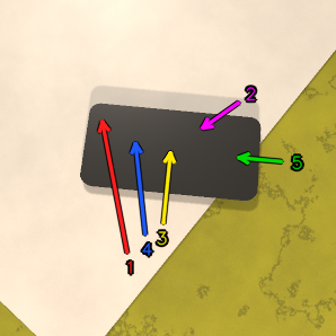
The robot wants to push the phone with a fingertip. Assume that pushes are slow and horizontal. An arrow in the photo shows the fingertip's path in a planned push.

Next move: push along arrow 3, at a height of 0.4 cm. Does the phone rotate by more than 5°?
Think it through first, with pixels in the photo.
The push goes from (163, 223) to (170, 152).
In the photo, it goes mostly up.
The center of mass is at (171, 151).
The push's line passes through the center of mass.
Pushing up, through the center of mass, slides it with almost no turn.
Answer: No.
